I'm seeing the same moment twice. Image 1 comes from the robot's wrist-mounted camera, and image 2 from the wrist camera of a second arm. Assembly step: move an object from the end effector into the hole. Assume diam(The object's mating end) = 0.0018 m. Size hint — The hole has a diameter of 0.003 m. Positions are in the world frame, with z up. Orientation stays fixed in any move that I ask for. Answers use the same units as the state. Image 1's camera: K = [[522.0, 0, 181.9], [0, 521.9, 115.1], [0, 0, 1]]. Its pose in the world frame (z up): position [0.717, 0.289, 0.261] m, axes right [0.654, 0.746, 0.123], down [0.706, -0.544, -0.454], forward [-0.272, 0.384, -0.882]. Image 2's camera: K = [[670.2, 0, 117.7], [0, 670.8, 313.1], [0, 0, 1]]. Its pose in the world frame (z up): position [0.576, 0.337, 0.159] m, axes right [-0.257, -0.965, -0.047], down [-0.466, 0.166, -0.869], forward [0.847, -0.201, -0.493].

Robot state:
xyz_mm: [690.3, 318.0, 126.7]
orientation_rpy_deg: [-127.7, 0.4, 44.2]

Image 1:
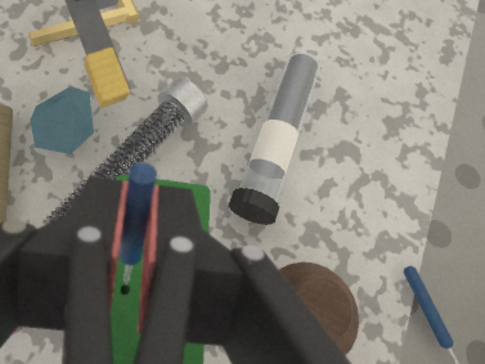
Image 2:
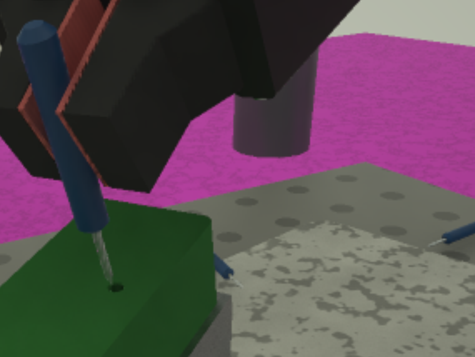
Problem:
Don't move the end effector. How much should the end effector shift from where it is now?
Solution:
[0.0, 0.0, 0.0]
